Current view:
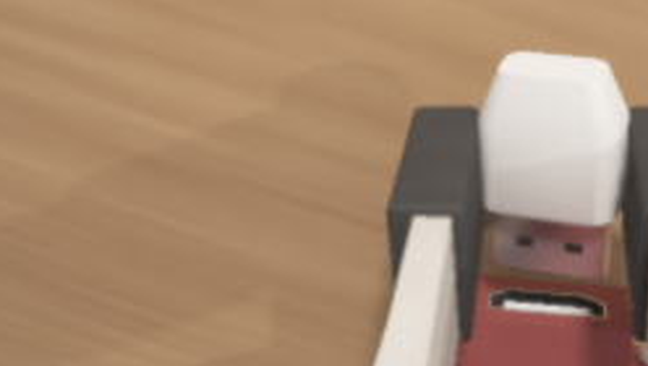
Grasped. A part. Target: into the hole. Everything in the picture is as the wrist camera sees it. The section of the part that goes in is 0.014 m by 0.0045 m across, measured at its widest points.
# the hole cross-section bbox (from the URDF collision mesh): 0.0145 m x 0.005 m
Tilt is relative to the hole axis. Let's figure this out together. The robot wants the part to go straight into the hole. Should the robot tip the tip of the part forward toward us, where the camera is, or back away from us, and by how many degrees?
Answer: Forward toward us, 8.2 degrees.
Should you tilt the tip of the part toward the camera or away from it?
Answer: toward
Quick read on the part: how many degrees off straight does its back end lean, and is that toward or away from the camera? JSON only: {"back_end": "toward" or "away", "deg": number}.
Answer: {"back_end": "toward", "deg": 8.2}
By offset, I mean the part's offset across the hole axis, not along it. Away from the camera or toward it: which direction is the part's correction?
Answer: Away from the camera.
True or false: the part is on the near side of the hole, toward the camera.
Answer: True
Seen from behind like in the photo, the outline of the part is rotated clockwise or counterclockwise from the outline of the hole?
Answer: clockwise
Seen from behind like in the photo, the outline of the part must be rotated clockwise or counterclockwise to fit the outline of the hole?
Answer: counterclockwise
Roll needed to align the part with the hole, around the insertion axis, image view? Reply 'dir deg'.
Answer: ccw 15.0
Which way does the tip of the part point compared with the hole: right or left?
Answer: Right
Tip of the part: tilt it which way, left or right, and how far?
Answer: 5.7° to the left
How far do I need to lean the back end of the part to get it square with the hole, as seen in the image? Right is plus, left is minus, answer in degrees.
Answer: 5.7°
